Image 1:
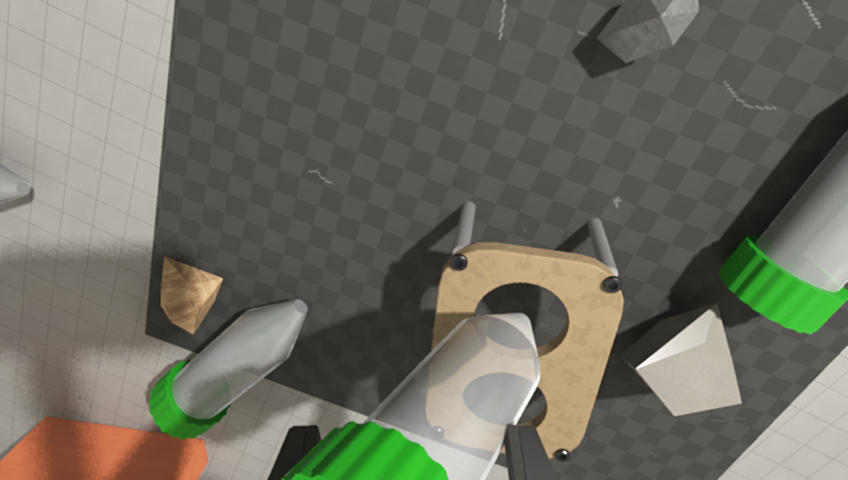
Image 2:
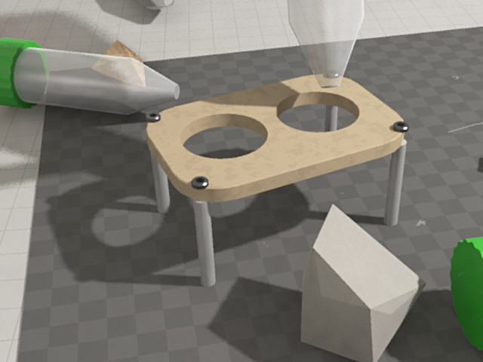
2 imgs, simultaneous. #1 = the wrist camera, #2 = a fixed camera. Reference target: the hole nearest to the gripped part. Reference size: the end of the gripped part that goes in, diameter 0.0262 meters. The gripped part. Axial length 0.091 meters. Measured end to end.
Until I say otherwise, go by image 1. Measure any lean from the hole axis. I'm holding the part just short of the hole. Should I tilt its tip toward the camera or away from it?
Toward the camera.
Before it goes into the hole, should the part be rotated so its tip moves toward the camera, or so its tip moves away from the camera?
It should be rotated so its tip moves toward the camera.
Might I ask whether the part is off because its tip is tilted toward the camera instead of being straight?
No
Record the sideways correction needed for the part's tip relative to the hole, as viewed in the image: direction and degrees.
Left, 19°
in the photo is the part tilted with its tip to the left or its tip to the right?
right
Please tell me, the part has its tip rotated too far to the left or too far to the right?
Too far to the right.
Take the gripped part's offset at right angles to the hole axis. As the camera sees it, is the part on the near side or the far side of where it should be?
the near side
